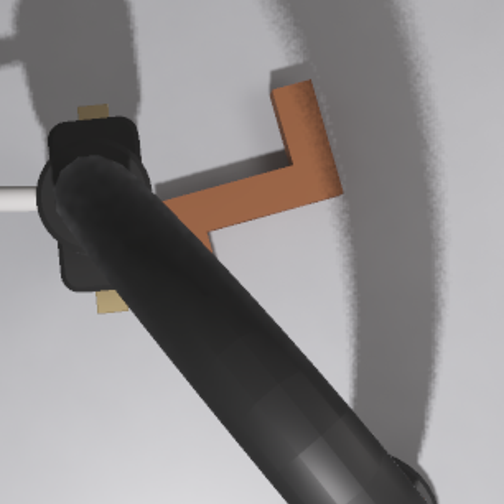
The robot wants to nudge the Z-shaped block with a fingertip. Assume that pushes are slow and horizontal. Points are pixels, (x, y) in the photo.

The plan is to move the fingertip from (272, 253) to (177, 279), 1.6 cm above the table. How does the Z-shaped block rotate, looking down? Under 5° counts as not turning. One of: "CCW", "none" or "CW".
CW
